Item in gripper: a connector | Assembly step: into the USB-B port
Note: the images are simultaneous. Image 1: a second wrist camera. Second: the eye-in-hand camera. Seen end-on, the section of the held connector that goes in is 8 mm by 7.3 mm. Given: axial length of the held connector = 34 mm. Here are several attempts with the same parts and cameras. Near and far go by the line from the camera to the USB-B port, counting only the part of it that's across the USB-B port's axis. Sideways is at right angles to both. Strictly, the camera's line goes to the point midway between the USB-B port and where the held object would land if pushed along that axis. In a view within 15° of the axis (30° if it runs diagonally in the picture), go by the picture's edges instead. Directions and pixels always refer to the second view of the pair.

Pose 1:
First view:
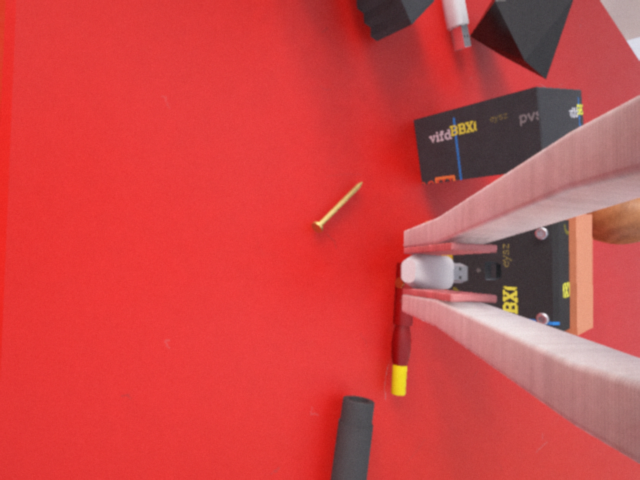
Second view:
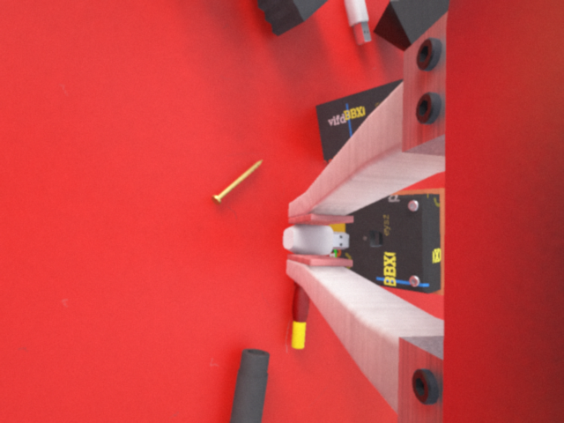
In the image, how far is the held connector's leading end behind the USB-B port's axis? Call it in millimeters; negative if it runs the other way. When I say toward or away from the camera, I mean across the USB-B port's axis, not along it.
4
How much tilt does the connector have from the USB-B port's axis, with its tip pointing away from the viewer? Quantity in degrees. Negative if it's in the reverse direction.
-1
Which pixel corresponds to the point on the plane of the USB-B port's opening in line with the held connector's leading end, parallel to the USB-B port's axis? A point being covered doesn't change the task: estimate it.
(369,237)

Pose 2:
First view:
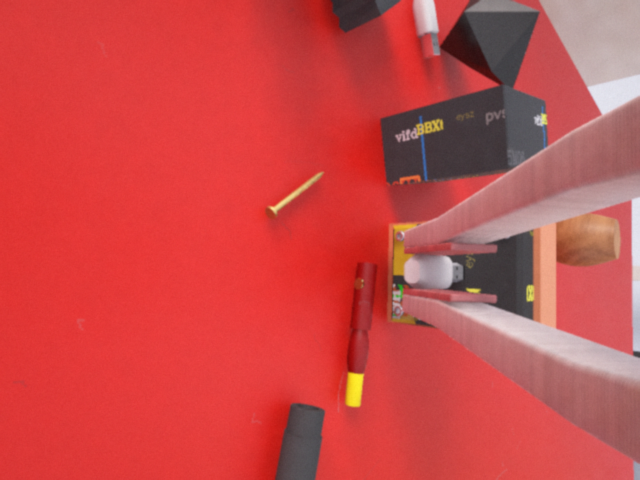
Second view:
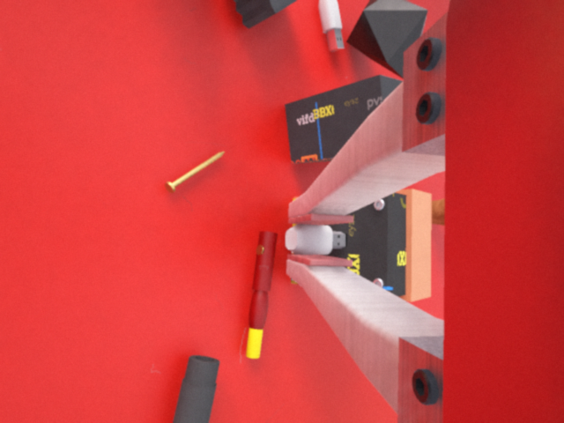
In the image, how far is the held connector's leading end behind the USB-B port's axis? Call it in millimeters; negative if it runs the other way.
0
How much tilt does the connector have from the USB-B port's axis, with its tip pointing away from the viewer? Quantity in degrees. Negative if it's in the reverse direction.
0
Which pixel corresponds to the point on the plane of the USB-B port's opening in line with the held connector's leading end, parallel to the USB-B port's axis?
(340,240)

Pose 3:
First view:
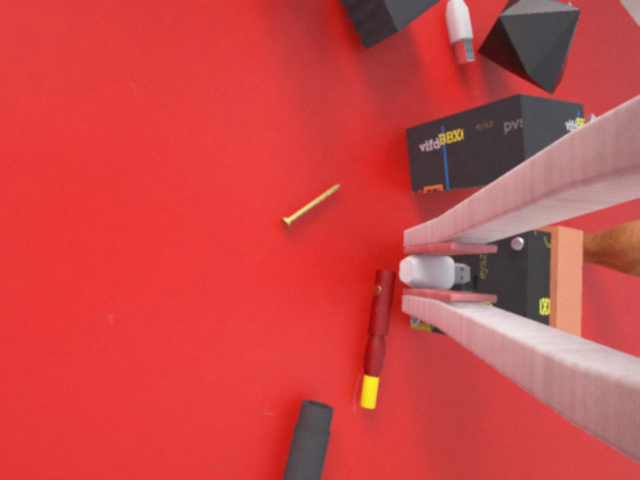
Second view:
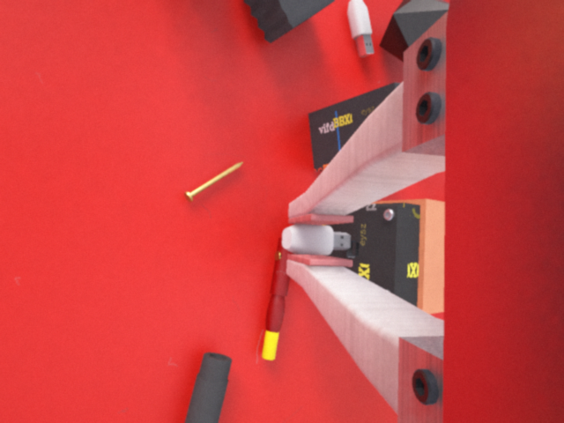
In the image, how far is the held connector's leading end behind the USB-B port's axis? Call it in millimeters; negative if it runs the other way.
-1
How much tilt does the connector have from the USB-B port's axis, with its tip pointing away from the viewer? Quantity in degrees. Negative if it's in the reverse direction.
0
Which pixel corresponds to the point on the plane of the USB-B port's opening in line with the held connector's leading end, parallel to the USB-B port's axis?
(354,241)

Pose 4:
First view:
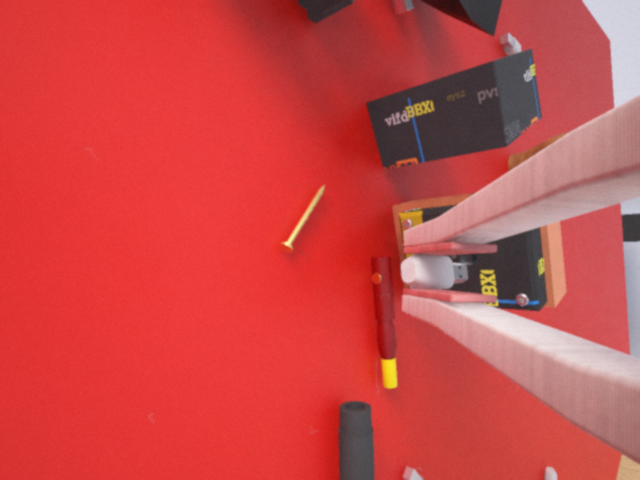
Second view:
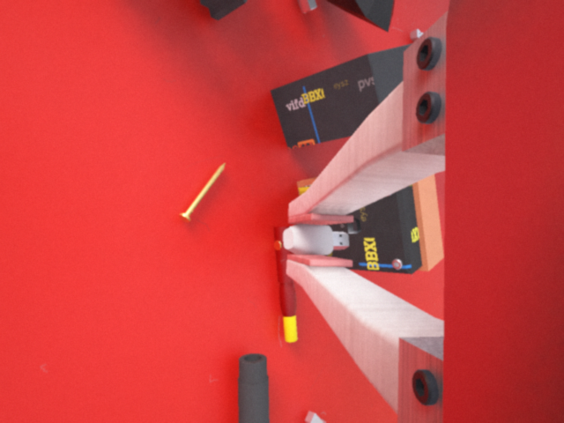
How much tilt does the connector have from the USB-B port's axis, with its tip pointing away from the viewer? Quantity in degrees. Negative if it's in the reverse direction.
-1
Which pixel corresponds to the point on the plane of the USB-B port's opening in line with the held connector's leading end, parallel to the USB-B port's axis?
(357,233)

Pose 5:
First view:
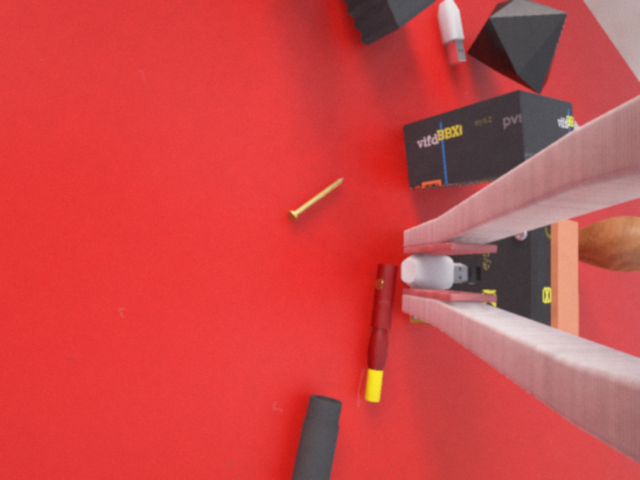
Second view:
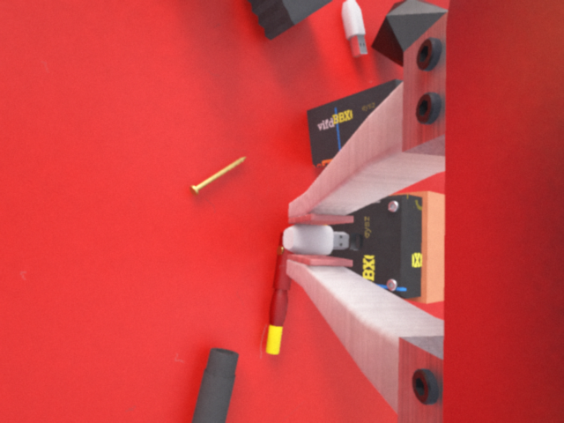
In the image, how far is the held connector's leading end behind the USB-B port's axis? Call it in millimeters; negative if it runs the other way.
0
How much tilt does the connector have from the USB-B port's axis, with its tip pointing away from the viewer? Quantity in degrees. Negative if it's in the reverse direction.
0
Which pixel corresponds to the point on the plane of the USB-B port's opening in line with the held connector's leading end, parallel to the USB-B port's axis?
(356,241)

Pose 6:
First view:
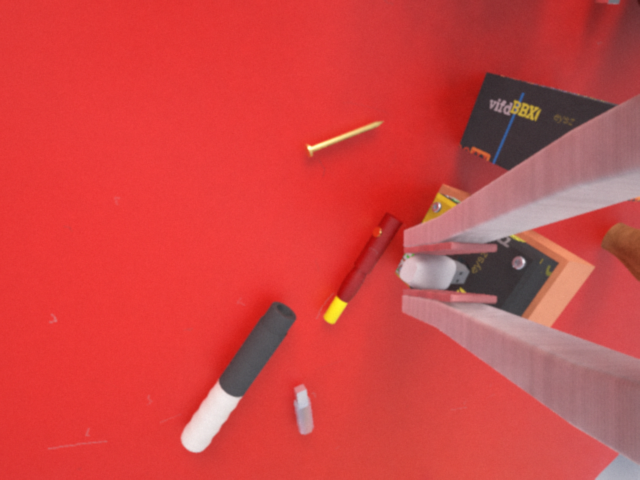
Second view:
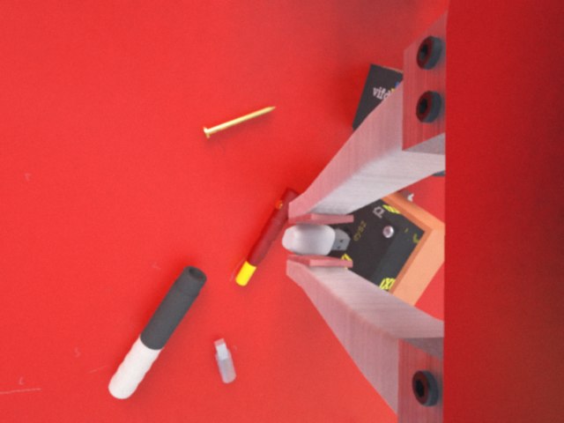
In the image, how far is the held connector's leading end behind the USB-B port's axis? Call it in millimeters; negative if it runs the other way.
-3
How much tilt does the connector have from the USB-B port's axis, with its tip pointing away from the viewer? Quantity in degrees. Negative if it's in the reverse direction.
5
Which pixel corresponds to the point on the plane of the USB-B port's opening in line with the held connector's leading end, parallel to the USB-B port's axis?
(349,241)
